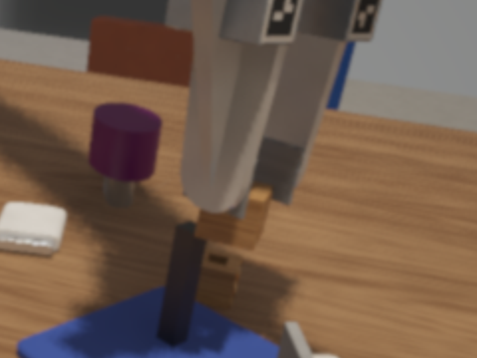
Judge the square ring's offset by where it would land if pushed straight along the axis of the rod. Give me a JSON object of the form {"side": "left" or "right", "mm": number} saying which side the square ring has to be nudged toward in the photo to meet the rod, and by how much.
{"side": "left", "mm": 12.5}
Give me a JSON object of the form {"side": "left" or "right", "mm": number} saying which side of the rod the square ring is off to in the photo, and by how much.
{"side": "right", "mm": 12.5}
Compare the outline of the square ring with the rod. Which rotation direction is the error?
Counterclockwise
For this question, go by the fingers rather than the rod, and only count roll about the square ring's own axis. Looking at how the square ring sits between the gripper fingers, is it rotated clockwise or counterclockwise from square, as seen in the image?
Counterclockwise
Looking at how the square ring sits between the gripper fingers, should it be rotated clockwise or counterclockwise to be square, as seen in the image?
Clockwise
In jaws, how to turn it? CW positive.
+25°
